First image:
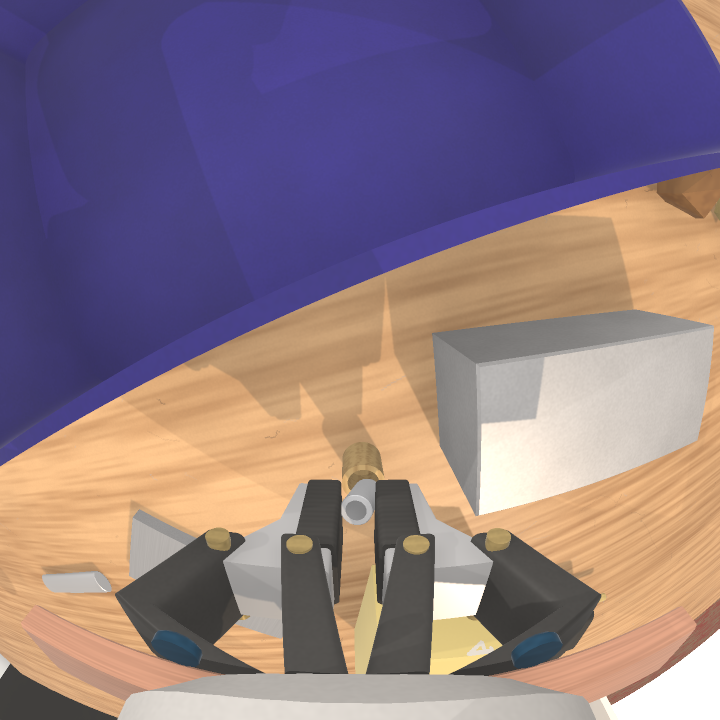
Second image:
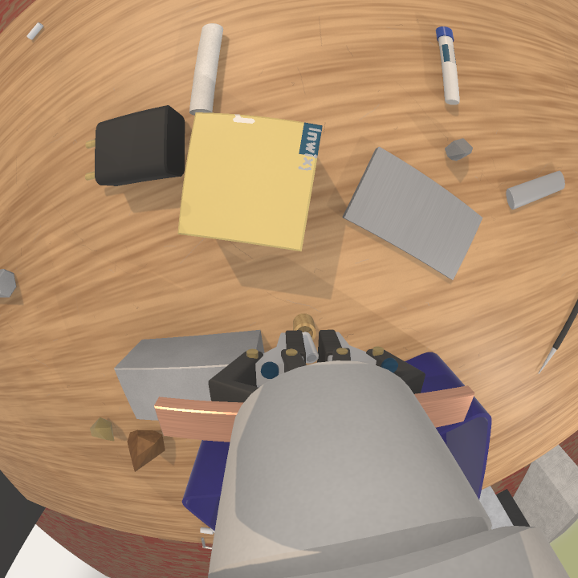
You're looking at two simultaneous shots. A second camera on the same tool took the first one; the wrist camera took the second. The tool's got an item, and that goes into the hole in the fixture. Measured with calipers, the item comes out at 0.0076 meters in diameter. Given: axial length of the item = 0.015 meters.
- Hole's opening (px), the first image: (363, 483)
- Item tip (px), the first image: (367, 492)
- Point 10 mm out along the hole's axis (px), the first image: (364, 504)
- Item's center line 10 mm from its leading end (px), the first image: (360, 504)
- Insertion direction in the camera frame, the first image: [-0.03, -0.23, 0.97]
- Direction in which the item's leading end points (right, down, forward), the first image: [0.20, 0.07, 0.98]
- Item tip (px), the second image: (303, 337)
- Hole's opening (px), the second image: (304, 333)
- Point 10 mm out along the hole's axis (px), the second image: (305, 342)
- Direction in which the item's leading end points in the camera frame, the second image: [-0.23, -0.54, 0.81]
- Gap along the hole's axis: 4.6 mm
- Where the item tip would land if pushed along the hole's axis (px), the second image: (302, 333)
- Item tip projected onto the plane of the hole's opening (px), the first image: (366, 482)
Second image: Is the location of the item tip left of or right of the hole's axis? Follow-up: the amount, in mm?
Left, 0.9 mm
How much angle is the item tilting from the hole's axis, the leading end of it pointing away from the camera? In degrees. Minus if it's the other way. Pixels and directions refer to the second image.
-19
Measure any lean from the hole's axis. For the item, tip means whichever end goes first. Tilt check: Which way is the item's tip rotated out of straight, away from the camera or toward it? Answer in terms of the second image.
The tip is rotated 19° toward the camera.
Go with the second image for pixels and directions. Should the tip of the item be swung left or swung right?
It should be swung right.
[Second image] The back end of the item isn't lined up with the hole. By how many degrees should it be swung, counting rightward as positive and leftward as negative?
-11°
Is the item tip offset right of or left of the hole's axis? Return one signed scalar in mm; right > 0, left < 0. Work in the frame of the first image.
+0.9
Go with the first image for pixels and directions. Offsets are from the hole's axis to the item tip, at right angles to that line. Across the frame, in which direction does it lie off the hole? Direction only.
right
